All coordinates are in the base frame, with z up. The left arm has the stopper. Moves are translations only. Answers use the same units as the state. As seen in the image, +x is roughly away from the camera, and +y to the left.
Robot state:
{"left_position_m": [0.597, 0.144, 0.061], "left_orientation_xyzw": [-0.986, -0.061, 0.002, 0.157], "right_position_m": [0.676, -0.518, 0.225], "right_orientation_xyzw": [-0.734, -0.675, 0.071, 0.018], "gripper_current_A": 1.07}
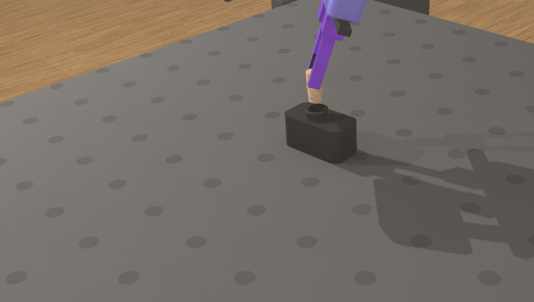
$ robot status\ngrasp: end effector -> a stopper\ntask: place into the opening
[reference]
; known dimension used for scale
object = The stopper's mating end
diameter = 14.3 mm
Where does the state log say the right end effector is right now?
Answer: [0.676, -0.518, 0.225]

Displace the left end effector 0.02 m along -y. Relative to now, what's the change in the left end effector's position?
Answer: [0.000, -0.020, 0.000]
